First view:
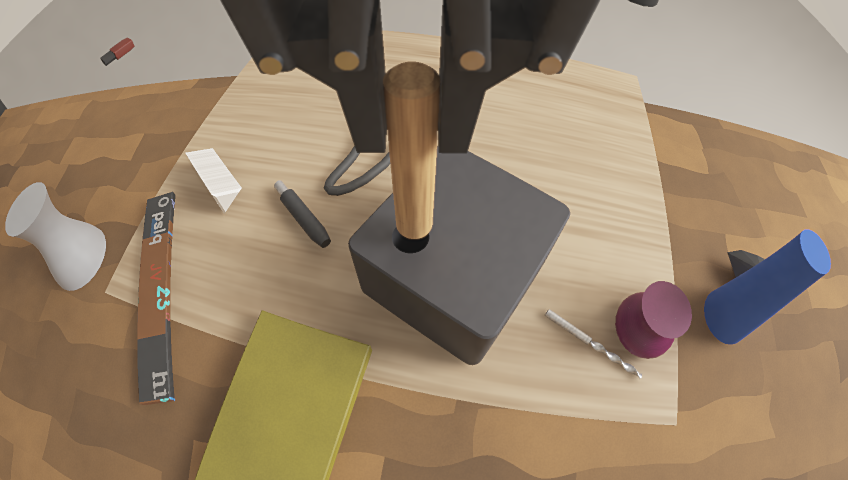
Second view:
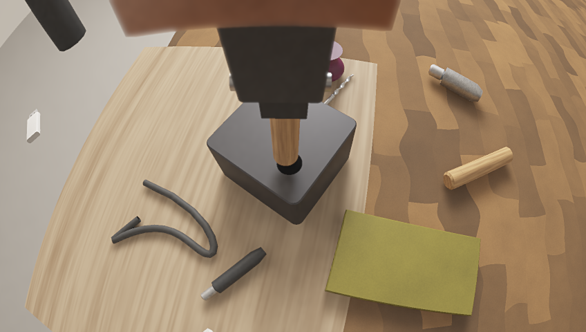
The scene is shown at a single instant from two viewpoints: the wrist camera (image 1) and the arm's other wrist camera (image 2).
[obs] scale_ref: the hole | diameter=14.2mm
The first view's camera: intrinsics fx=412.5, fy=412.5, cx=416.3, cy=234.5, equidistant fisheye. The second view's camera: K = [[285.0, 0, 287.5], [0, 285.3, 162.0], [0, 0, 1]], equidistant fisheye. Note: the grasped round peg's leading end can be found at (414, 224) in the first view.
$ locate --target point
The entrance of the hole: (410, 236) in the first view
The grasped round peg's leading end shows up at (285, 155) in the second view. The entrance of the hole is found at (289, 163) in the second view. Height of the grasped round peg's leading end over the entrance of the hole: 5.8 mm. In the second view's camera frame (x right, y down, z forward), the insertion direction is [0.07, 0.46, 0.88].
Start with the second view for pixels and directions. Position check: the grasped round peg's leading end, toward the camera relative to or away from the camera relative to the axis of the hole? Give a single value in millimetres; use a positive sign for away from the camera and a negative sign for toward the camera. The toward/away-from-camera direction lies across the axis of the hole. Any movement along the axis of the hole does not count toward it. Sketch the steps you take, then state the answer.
The second view: bottom at (285, 155), hole at (289, 163)
The first view: bottom at (414, 224), hole at (410, 236)
Let g be the gap along the axis, d the offset away from the second view's camera, and s the offset to the right in the second view
s ≈ -1.5 mm
In the second view it looks 4.1 mm out along the axis: 0.46 g + 0.89 d + 0.01 s = 4.1
In the first view it looks 1.4 mm across the axis (right is positive): 0.99 d + 0.1 s = 1.4
Solving: g = 5.9 mm, d = 1.6 mm
Answer: 1.6

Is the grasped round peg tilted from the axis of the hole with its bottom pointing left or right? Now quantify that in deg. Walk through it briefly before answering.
Bottom at (285, 155)
30 mm back along its center line: (284, 122)
If it were straight, that would be at (280, 122)
The difference has a component of 4.3 px right
At about 2.28 px/mm, that's 4.3 / 2.28 = 1.9 mm
Its top leans asin(1.9 / 30) = 4° that way, so its bottom points left
Answer: Left, 4 degrees

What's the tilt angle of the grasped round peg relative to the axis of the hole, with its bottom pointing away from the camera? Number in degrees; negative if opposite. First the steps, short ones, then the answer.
If it were straight, the grasped round peg would be seen about 29° from end-on
It's seen about 29° from end-on
Its top leans 29 - 29 = 0°
Answer: 0
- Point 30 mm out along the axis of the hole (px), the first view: (409, 187)
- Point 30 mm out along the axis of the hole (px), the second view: (285, 132)
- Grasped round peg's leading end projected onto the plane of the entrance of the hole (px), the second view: (286, 161)
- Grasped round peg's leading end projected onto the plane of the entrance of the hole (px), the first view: (414, 233)
